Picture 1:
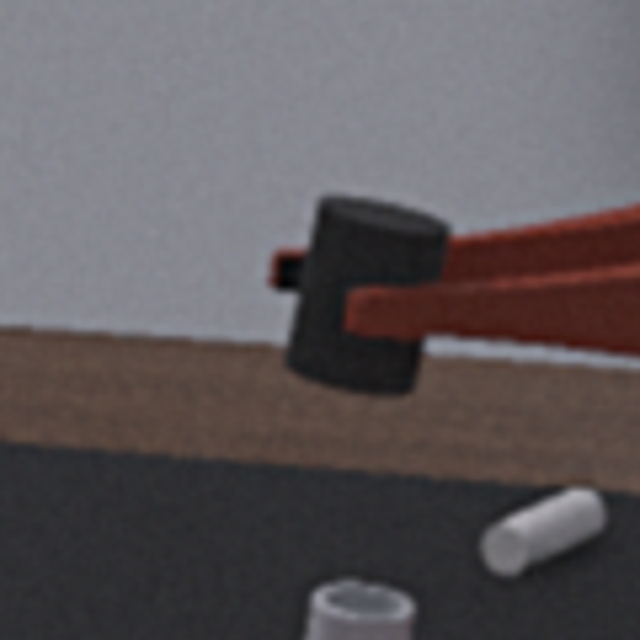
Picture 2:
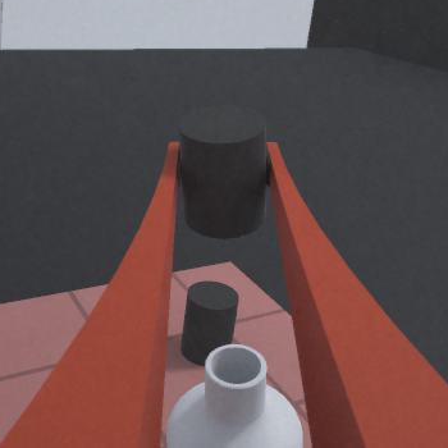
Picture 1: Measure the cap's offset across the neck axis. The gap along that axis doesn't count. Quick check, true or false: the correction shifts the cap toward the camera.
False

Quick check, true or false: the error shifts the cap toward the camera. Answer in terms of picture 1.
True

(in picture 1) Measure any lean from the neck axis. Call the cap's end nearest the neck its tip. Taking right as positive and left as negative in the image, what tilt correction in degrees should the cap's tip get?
5°

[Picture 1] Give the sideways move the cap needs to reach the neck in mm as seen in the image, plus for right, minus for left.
+8 mm
